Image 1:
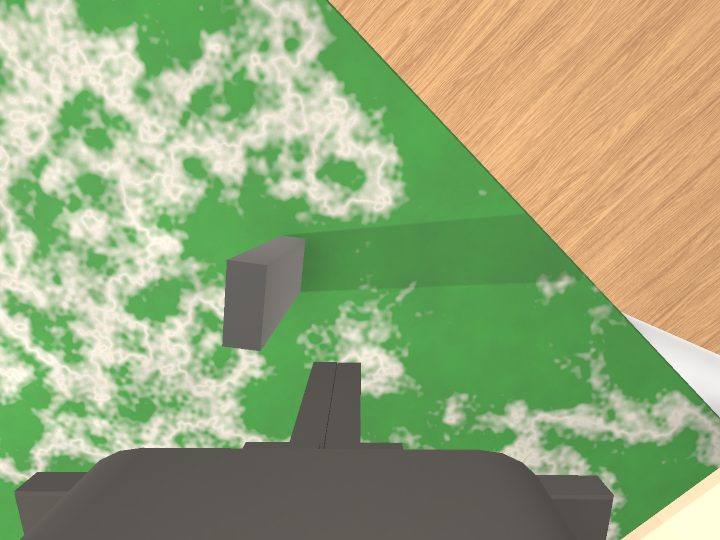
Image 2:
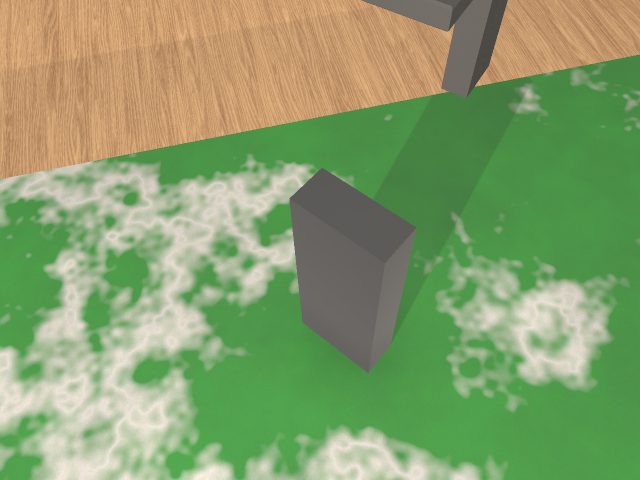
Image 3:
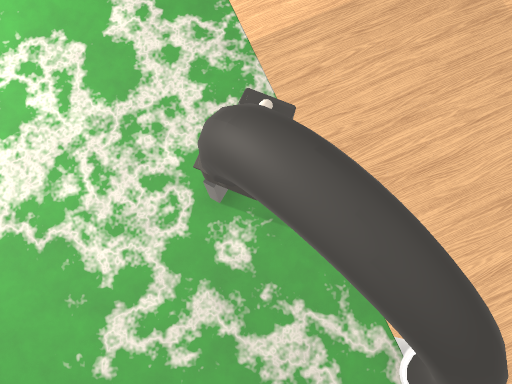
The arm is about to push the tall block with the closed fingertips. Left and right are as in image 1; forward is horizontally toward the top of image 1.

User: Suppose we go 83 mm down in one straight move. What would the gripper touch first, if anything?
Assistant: Nothing
